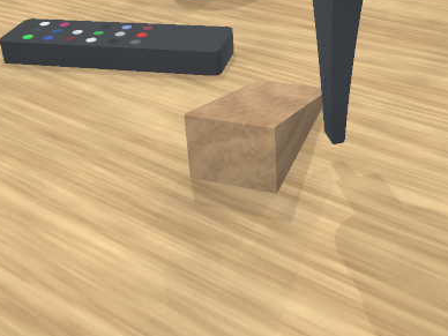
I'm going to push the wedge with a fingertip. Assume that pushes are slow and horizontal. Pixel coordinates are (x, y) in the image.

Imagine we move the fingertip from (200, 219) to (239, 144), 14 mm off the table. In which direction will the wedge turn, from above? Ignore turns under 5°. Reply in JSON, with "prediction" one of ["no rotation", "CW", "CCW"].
{"prediction": "no rotation"}
